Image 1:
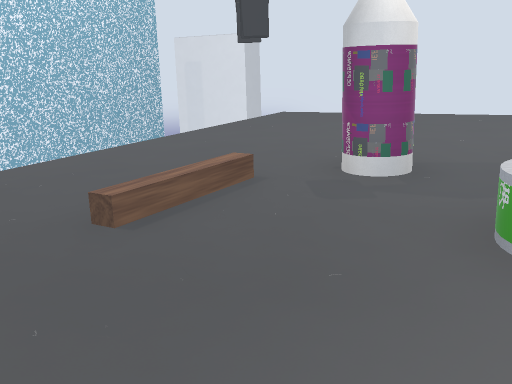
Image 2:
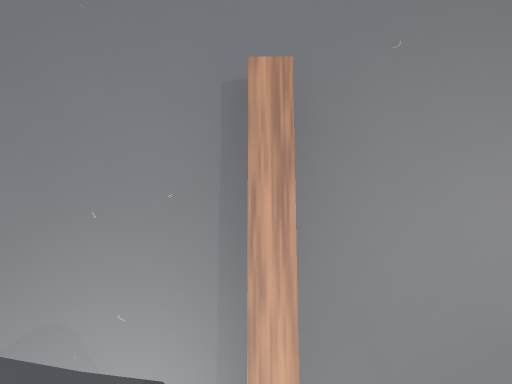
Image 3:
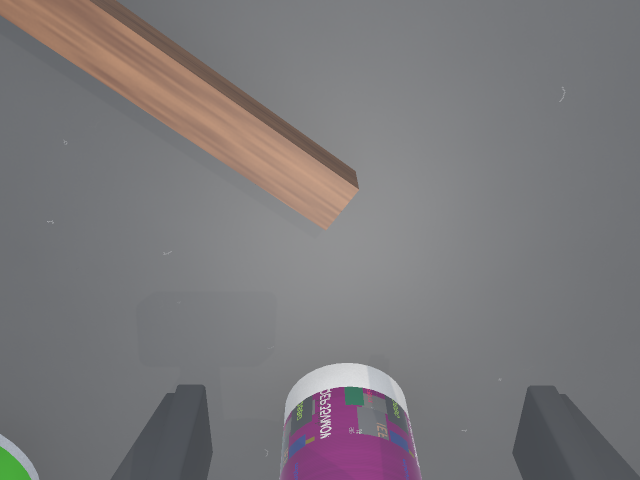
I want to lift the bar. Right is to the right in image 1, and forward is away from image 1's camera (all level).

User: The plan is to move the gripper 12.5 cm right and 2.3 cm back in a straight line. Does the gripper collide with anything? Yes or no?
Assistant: Yes
